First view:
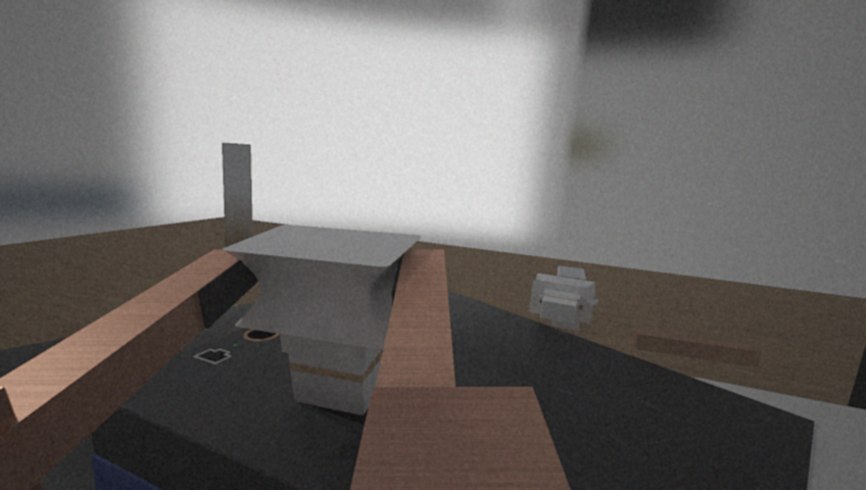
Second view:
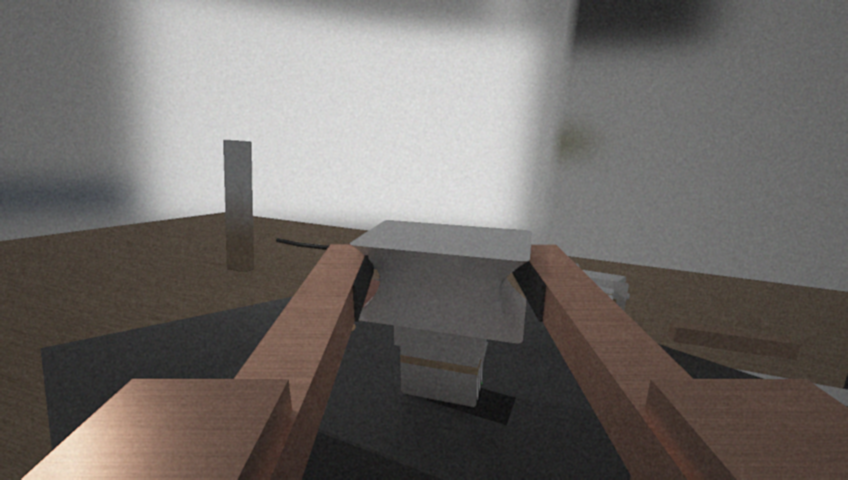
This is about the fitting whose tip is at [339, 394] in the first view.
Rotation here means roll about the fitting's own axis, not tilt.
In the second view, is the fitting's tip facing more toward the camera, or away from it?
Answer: away
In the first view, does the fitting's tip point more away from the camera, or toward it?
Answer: away
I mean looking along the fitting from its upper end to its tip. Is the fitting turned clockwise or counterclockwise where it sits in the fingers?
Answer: clockwise
